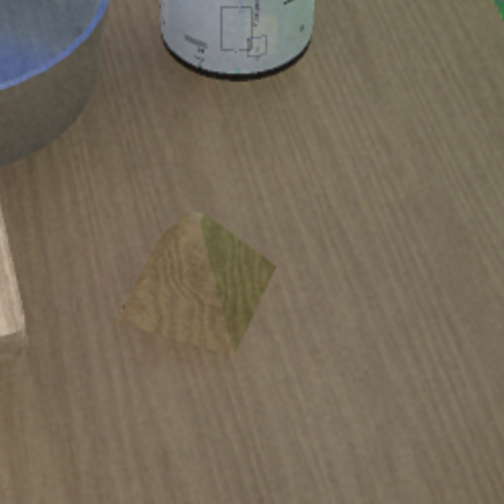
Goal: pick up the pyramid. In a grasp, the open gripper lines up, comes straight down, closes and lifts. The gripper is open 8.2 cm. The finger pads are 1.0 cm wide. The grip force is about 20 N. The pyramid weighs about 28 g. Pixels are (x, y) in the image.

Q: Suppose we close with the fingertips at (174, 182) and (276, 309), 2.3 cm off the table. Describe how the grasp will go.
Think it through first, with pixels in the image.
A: Way in: clear.
The fingers overlap it by 1.6 cm from their tips.
They meet a corner or a slope.
That's too steep for friction to hold.
Answer: It slips out of the fingers as they lift.
